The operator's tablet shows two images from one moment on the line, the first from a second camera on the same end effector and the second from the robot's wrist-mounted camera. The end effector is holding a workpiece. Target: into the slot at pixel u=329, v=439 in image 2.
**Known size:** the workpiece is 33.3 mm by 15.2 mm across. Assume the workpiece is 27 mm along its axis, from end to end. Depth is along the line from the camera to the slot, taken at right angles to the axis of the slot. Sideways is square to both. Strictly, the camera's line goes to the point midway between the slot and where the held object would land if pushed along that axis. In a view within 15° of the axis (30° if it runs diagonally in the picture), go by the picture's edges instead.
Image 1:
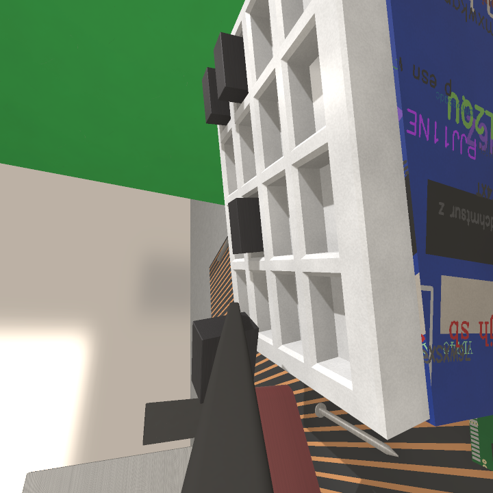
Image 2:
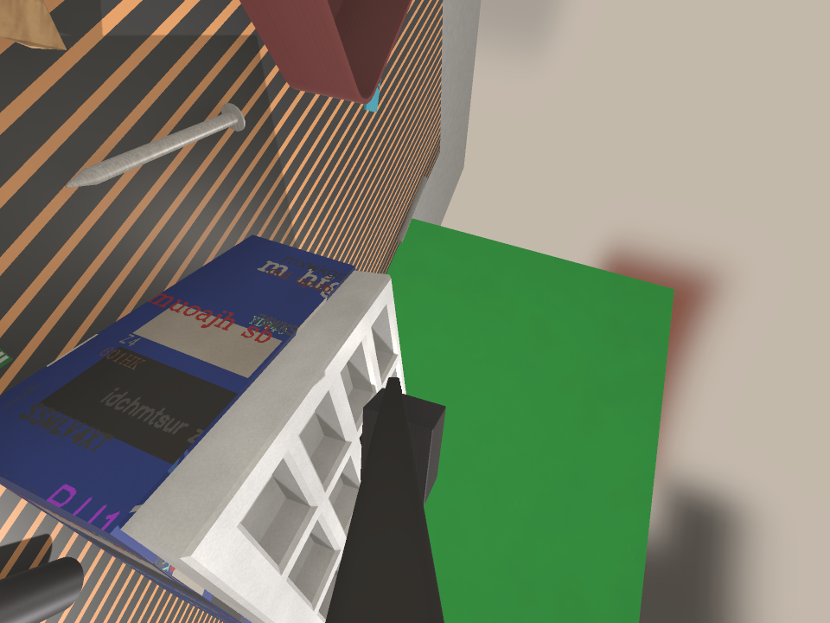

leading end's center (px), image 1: (249, 348)
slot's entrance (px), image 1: (285, 312)
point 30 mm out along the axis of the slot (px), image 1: (232, 323)
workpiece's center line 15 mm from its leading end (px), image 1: (220, 356)
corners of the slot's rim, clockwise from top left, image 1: (272, 274), (293, 275), (301, 357), (279, 345)
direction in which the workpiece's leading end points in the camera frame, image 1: [0.89, -0.06, 0.45]
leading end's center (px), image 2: (371, 433)
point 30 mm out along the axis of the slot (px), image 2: (392, 457)
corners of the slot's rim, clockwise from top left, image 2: (332, 389), (349, 443), (326, 486), (302, 434)
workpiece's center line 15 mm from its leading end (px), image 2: (406, 445)
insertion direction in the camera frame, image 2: [-0.94, -0.15, 0.30]
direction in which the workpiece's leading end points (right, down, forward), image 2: [-0.93, -0.19, 0.33]
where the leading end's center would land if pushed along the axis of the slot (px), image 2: (321, 419)
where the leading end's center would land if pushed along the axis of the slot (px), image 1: (288, 339)
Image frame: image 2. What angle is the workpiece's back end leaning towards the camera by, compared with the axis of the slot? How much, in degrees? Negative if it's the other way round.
1
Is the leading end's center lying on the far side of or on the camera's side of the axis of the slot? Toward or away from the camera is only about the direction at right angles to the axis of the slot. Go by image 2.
camera's side
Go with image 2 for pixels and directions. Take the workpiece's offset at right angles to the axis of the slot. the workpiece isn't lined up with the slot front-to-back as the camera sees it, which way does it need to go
back, away from the camera
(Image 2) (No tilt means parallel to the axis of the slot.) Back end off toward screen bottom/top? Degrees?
Toward screen bottom, 3°
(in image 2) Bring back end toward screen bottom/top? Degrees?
Toward screen top, 3°
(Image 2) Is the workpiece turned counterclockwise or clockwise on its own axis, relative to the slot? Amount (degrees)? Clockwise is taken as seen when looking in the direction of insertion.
21 degrees clockwise
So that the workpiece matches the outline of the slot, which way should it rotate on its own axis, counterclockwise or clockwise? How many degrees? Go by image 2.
21 degrees counterclockwise
